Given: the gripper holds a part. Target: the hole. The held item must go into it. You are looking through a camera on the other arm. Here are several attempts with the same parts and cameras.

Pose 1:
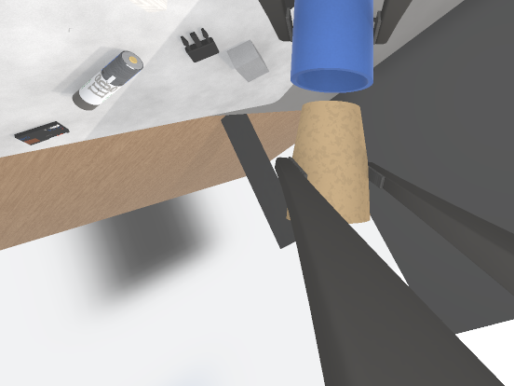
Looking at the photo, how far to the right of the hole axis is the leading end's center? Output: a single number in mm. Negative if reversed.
0
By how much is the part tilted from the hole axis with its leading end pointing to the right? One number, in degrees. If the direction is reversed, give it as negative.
0.0
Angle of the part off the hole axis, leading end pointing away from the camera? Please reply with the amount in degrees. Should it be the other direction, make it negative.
0.0

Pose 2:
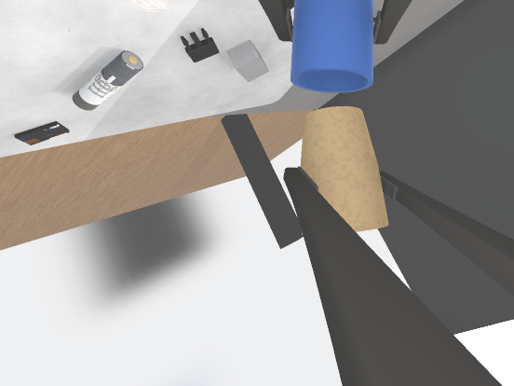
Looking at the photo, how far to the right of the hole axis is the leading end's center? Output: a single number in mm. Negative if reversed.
+1
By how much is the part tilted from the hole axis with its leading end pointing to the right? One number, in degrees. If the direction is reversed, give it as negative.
-7.2
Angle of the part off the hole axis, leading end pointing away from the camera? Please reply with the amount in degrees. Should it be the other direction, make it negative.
+4.0

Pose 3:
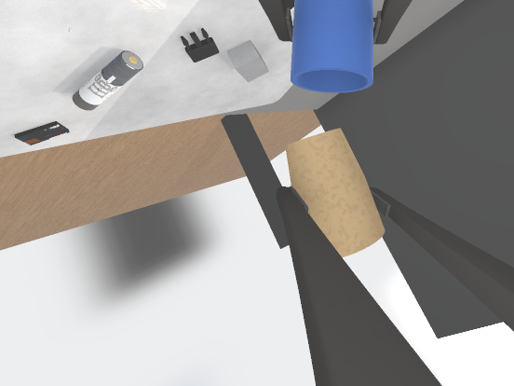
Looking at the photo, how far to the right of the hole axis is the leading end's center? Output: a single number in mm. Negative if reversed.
-7
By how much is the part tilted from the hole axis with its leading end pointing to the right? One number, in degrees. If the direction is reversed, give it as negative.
-19.6
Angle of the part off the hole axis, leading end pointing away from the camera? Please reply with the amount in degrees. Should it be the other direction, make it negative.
-5.4

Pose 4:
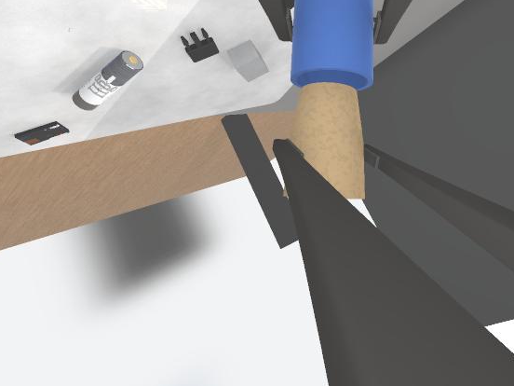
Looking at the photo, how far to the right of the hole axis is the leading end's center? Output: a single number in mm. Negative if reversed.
-1
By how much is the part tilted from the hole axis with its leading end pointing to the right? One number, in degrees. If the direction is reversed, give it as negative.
+0.9
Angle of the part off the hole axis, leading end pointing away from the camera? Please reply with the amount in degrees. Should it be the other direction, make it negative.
+2.0
